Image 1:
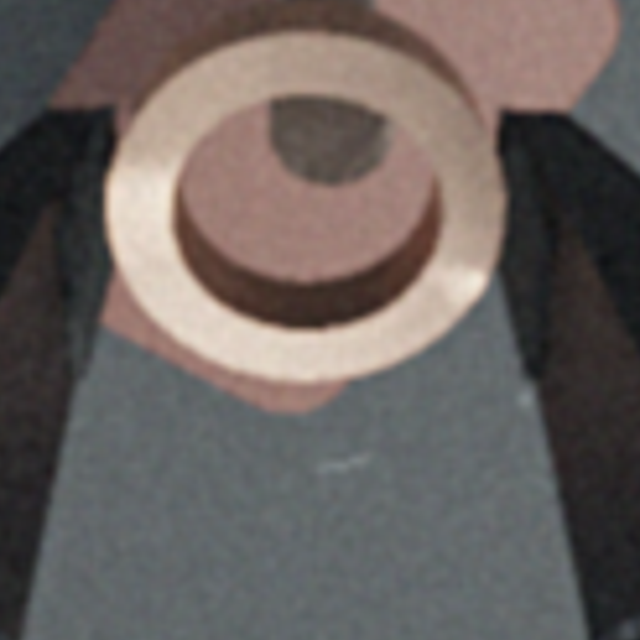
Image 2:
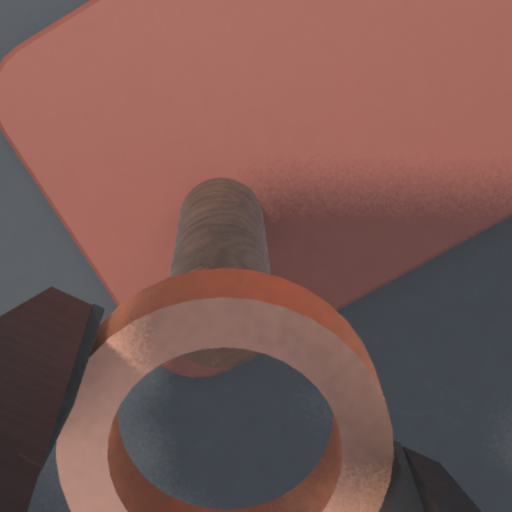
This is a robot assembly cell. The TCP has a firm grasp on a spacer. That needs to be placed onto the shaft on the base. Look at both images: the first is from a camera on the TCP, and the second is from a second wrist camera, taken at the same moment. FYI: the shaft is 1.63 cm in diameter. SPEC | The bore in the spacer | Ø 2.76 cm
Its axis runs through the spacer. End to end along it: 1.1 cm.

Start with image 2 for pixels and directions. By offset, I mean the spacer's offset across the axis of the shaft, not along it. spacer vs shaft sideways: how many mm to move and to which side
0.9 mm, left

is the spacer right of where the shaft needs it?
yes

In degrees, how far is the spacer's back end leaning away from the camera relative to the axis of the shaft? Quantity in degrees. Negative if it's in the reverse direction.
0.0

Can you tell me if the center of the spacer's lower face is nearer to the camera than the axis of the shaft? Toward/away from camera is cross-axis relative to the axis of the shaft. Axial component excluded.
No

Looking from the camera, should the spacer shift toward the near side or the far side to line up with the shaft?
Near side

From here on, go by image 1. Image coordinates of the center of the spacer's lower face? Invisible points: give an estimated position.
(306, 171)

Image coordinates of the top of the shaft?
(331, 129)

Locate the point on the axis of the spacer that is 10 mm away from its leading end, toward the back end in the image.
(306, 216)

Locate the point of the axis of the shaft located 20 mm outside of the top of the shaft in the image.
(335, 205)

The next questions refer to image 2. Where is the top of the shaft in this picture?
(219, 316)

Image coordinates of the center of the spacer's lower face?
(225, 415)

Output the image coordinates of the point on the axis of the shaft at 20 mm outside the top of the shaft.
(218, 373)

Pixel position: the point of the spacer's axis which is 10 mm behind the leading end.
(224, 453)

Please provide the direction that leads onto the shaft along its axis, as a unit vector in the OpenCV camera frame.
[-0.01, -0.30, 0.95]

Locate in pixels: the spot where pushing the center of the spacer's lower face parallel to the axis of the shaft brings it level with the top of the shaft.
(225, 351)

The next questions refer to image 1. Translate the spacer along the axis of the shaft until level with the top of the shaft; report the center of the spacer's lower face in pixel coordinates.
(306, 95)
